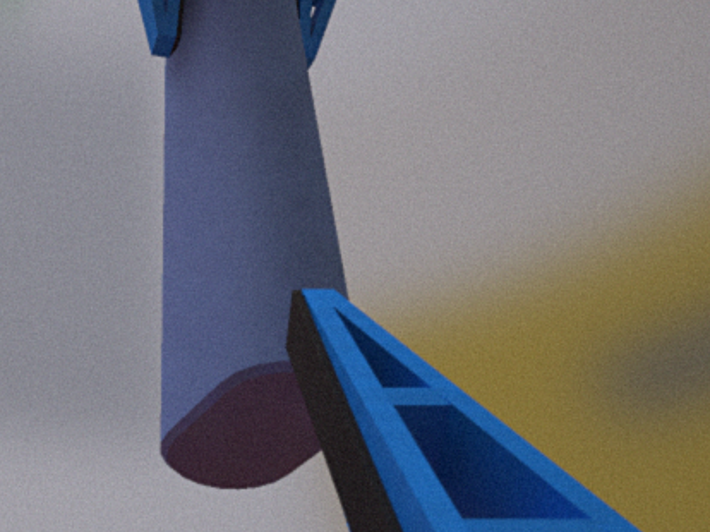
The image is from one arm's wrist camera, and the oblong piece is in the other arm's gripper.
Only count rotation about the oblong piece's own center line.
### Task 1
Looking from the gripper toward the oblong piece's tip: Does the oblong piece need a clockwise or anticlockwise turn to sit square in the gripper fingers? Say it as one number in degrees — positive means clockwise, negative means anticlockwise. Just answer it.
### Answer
17.2
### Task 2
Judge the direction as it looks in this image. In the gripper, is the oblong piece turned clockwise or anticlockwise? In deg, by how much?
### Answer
17.2 degrees clockwise
